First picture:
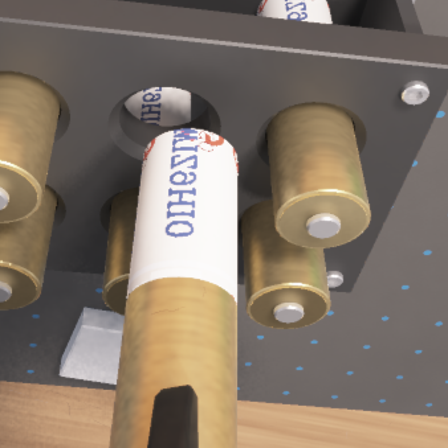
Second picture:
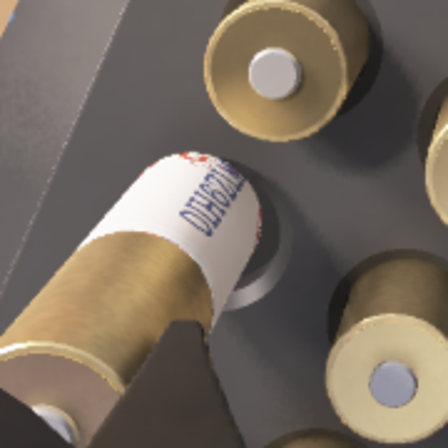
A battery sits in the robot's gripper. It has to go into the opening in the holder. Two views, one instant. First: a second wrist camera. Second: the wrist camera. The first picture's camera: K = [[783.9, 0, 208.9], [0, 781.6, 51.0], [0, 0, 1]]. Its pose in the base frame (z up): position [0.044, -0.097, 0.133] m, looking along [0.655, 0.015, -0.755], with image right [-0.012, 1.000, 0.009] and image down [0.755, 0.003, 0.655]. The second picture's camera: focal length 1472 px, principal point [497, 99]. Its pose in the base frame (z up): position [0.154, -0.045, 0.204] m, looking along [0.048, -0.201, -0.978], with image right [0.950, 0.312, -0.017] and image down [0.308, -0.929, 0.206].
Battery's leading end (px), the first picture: [190, 158]
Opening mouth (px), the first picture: [164, 127]
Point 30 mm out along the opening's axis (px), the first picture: [156, 292]
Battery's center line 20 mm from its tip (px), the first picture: [183, 273]
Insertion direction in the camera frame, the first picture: [-0.01, -0.66, 0.76]
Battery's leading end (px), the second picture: [195, 216]
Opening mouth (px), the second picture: [211, 234]
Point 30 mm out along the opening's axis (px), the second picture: [144, 331]
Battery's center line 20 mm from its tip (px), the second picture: [148, 285]
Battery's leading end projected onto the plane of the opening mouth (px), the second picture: [210, 196]
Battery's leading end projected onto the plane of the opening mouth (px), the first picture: [191, 121]
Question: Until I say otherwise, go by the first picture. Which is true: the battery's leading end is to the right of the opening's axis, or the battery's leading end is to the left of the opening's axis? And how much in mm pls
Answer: 4.2 mm right
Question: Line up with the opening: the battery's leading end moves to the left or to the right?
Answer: Left
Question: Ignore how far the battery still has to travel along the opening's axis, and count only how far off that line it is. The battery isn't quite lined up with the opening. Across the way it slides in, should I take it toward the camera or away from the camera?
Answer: away
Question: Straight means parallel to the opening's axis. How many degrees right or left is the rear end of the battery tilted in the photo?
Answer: 2° left.
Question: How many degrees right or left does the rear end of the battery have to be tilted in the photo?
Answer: 2° right.
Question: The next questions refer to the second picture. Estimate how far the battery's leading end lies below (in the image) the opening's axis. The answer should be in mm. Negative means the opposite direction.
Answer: -4.5
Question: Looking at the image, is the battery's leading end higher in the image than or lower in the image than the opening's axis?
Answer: Higher
